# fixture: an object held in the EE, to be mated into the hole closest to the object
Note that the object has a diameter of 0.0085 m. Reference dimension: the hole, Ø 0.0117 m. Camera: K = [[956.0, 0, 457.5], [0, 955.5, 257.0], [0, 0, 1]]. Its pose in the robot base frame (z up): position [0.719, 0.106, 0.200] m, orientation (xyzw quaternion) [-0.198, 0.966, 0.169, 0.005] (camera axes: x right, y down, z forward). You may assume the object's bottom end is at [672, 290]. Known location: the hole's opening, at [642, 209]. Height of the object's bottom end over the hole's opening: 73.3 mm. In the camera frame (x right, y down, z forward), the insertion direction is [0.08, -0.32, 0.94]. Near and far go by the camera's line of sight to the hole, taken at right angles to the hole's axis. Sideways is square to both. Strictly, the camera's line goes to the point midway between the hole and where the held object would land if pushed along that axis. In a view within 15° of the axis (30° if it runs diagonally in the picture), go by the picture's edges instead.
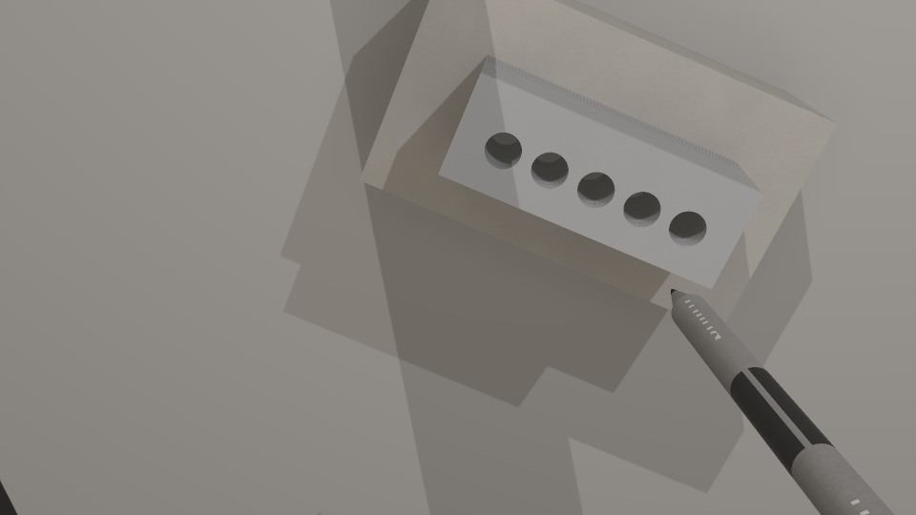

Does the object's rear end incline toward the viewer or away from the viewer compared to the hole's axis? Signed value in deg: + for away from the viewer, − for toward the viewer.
+3.9
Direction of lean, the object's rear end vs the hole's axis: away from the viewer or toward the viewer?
Away
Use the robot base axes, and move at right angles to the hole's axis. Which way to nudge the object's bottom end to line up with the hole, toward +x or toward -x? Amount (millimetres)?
-x, 1 mm
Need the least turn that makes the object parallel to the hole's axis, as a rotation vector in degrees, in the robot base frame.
[-3, 9, 0]
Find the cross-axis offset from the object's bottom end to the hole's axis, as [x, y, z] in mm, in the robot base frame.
[-0.8, 0.6, 0.0]
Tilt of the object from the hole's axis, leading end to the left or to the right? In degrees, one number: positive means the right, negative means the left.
-8.4
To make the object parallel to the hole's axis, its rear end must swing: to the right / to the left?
Left
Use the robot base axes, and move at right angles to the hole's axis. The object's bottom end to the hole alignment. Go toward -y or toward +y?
+y
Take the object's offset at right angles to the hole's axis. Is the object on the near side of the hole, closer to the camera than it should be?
Yes
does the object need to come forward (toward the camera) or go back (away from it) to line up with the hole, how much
back, 1 mm
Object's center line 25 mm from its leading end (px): [706, 332]
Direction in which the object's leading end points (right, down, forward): [-0.09, -0.33, 0.94]
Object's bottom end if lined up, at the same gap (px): [673, 293]
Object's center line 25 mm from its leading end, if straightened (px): [687, 331]
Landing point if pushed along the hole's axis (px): [640, 207]
